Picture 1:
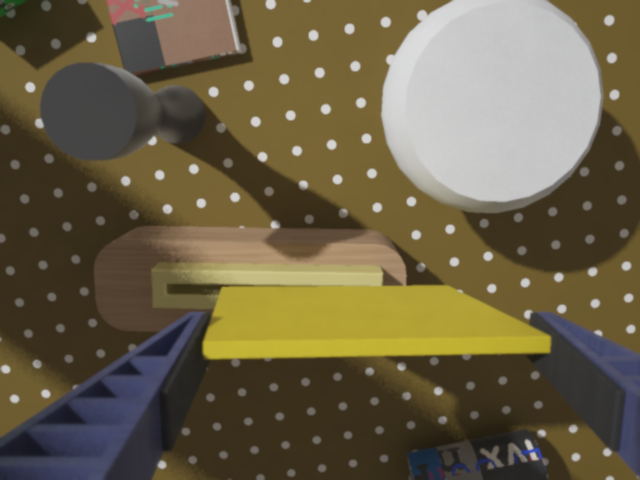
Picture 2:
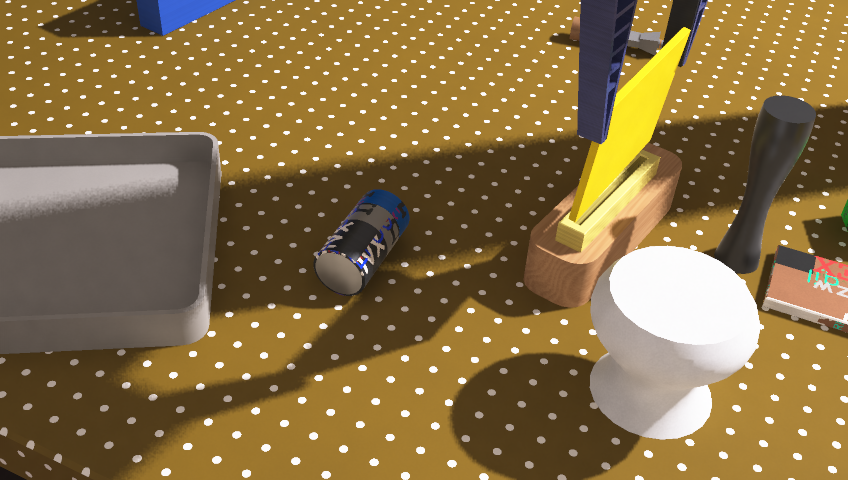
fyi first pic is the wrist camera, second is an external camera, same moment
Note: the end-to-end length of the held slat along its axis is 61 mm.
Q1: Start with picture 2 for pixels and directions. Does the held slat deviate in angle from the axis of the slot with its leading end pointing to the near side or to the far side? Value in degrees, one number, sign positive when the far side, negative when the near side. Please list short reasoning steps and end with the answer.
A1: If it were straight, the held slat would be seen about 55° from end-on
It's seen about 47° from end-on
Its back end leans 55 - 47 = 8° to the near side, so its leading end points to the far side
Final answer: 8
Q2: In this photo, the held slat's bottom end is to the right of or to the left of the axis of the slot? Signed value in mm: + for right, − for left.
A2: -1.4
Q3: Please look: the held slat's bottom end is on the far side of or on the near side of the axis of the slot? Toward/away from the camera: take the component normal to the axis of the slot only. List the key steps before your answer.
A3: Picture 2: leading end at (611, 177), slot at (612, 187)
Picture 1: leading end at (337, 291), slot at (267, 291)
Let g be the gap along the axis, d the offset away from picture 2's camera, and s the offset to the right in picture 2
s ≈ -1.4 mm
In picture 2 it looks 4.1 mm out along the axis: 0.81 g + 0.58 d = 4.1
In picture 1 it looks 19.8 mm across the axis (right is positive): -0.81 d - 0.58 s = 19.8
Solving: g = 21.8 mm, d = -23.4 mm
Final answer: Near side
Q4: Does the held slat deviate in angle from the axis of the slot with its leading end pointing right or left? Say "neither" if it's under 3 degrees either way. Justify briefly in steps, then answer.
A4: Leading end at (611, 177)
50 mm back along its center line: (641, 89)
If it were straight, that would be at (633, 77)
The difference has a component of 10.0 px right
At about 2.56 px/mm, that's 10.0 / 2.56 = 3.9 mm
Its back end leans asin(3.9 / 50) = 4° that way, so its leading end points left
Final answer: Left
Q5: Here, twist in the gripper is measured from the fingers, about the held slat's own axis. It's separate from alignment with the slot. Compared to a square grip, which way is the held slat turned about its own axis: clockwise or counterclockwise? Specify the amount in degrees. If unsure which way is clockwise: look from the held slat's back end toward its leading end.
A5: Clockwise, 1 degree
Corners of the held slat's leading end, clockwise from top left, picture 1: (222, 286), (447, 285), (447, 296), (222, 297)
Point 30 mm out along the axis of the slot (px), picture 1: (258, 322)
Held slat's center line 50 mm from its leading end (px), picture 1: (371, 333)
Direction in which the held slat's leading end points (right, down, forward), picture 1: [-0.10, -0.08, 0.99]
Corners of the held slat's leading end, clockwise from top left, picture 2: (644, 136), (650, 140), (574, 223), (568, 219)
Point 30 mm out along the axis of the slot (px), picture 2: (624, 134)
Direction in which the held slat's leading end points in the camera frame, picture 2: [-0.09, 0.65, 0.76]
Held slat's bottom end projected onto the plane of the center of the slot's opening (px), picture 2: (602, 216)
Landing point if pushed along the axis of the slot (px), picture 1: (334, 272)
